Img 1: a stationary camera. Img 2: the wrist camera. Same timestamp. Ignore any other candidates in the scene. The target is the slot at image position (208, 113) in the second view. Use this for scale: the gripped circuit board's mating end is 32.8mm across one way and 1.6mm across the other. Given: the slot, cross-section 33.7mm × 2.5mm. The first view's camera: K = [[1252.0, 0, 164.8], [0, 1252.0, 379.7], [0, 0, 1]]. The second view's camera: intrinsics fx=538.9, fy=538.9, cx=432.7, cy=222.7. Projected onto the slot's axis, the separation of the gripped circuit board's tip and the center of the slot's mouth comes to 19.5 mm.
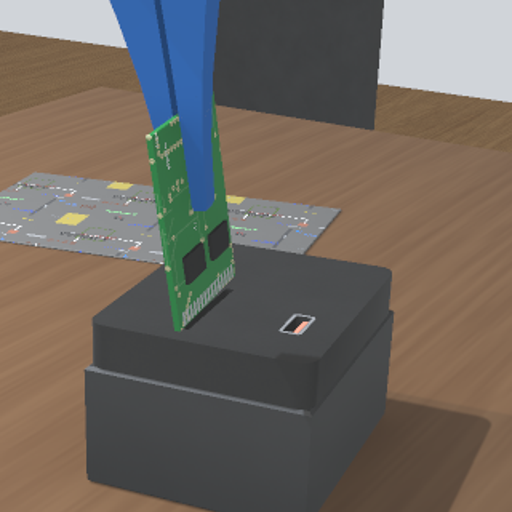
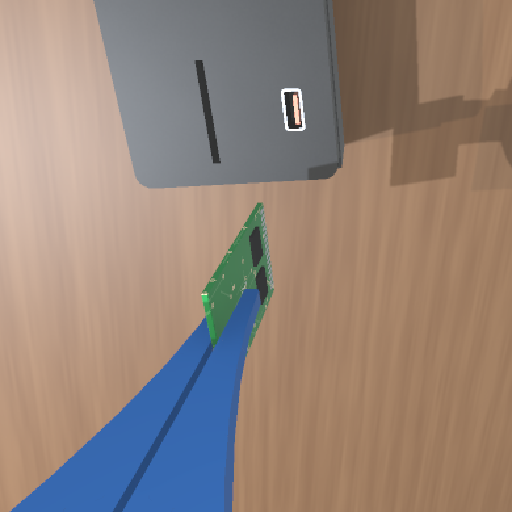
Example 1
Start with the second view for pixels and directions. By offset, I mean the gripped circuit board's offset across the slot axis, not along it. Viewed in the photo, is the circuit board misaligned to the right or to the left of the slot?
Right
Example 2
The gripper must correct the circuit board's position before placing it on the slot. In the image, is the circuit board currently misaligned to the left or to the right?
To the right
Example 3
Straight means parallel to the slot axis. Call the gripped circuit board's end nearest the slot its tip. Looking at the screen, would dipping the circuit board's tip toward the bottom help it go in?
Yes
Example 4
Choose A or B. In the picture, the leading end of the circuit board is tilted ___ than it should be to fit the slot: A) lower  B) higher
B
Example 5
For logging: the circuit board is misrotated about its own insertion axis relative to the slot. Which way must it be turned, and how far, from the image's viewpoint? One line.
counterclockwise 2 degrees
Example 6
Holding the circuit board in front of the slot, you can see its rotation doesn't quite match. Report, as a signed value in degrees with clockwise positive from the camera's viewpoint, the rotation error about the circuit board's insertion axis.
+2 degrees
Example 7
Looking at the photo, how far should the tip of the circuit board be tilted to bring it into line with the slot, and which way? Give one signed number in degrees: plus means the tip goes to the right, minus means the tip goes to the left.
-6°
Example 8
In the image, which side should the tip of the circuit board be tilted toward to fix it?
Left
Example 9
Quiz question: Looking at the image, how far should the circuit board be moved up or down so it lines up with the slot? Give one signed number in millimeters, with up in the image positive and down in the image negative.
+40.5 mm
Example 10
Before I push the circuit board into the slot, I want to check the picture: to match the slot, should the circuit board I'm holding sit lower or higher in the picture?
higher
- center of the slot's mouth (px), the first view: (208, 308)
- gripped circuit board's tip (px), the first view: (206, 302)
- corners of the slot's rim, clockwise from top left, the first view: (180, 328), (226, 288), (233, 289), (188, 329)
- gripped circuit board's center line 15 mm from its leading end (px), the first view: (199, 247)
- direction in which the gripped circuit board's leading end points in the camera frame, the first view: [0.14, 0.87, 0.47]
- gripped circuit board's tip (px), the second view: (266, 247)
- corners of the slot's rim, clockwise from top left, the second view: (194, 60), (202, 60), (220, 163), (213, 163)
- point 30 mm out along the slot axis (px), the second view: (180, 133)
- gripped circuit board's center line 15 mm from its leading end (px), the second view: (254, 272)
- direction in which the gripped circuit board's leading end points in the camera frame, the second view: [-0.02, -0.47, 0.88]
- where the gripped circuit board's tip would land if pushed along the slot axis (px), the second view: (275, 225)
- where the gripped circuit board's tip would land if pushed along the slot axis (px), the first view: (204, 372)
